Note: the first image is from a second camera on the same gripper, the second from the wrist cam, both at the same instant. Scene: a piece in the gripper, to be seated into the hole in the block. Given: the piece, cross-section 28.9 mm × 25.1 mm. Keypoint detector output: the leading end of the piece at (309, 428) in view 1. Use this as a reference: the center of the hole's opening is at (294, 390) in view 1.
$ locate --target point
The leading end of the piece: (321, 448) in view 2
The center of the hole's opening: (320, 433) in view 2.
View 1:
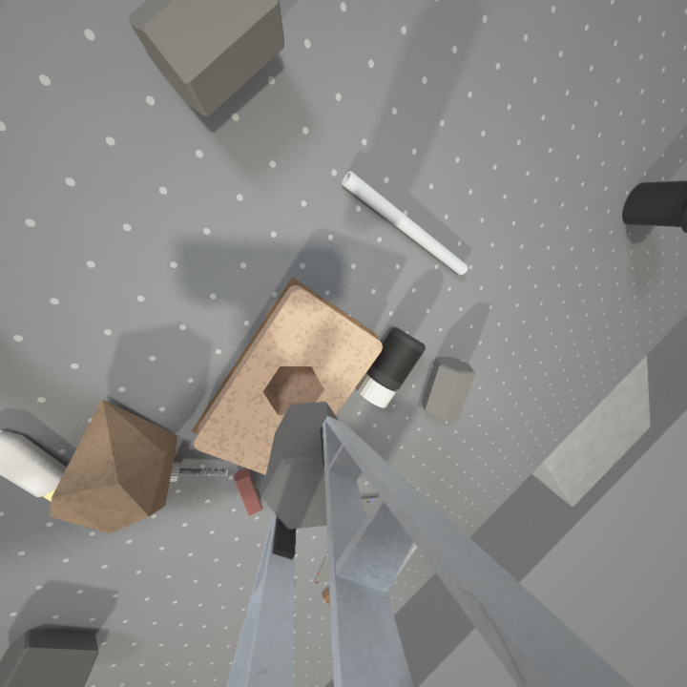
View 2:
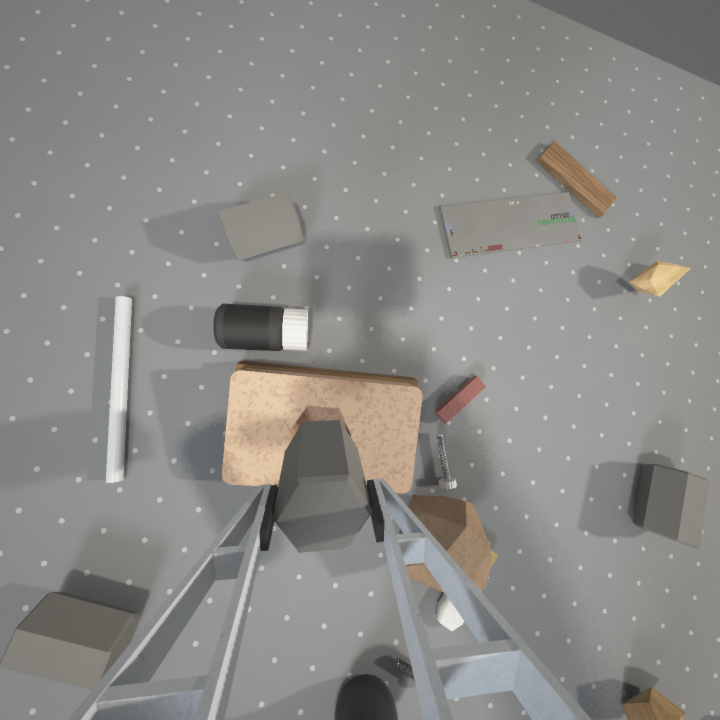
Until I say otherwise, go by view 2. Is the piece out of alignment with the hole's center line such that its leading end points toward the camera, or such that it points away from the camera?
Toward
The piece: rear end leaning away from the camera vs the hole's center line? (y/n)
Yes
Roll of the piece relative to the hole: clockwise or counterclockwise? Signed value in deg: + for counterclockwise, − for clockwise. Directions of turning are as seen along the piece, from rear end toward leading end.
6
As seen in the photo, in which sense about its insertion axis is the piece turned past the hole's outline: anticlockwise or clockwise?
anticlockwise
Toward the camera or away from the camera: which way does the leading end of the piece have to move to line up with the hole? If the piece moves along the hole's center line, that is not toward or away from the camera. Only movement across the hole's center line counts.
Away
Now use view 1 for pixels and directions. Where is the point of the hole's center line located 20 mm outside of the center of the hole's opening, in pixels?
(299, 410)
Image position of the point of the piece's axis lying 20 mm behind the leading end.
(309, 457)
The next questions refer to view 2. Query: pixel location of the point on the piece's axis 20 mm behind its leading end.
(322, 477)
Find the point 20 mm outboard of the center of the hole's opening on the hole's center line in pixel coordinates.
(320, 446)
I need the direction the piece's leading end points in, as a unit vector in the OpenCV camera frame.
[-0.13, -0.24, 0.96]
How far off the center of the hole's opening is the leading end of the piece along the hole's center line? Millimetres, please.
31.9 mm
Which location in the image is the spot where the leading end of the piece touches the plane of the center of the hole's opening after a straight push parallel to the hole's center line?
(321, 426)
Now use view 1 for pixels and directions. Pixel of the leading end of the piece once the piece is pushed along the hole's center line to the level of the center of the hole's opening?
(299, 394)
